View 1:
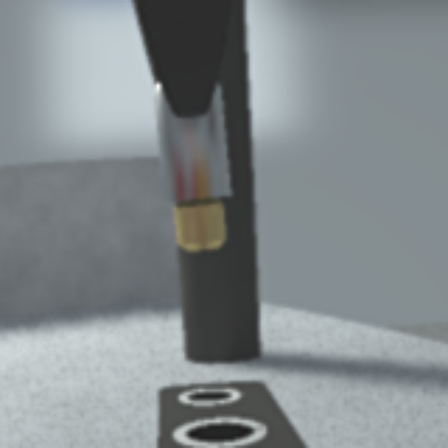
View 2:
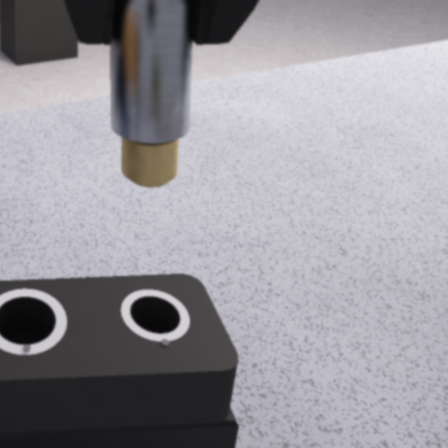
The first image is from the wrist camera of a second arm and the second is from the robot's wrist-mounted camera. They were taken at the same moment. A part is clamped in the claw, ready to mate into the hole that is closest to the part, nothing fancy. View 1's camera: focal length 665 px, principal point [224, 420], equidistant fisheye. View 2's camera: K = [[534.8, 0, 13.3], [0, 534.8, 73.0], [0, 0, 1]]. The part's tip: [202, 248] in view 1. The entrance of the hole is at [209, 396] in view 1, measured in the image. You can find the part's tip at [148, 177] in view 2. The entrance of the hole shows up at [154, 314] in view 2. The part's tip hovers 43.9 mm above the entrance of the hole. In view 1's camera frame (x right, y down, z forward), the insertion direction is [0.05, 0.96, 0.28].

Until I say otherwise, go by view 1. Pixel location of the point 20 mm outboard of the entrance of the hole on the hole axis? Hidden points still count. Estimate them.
[206, 329]
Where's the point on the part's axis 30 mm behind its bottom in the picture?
[192, 142]
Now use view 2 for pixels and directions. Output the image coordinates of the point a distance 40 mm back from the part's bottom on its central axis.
[150, 19]
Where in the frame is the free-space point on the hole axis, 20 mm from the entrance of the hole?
[160, 255]
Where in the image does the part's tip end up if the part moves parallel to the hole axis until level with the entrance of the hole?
[138, 314]
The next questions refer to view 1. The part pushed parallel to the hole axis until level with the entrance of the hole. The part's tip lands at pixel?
[210, 400]
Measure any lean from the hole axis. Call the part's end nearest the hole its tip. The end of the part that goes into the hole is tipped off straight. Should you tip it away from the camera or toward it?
toward
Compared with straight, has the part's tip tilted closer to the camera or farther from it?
Farther from the camera.
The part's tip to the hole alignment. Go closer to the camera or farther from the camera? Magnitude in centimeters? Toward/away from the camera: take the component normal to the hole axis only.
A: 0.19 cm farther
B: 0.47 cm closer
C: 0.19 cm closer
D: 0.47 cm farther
D
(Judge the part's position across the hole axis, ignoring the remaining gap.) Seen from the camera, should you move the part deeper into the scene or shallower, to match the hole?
Deeper
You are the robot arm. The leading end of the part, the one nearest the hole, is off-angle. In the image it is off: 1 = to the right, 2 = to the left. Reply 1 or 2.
1
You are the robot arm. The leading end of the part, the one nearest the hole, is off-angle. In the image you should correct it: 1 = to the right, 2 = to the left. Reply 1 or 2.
2
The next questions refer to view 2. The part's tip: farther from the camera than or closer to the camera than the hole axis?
closer
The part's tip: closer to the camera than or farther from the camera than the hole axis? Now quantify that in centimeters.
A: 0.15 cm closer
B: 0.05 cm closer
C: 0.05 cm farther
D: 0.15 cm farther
A
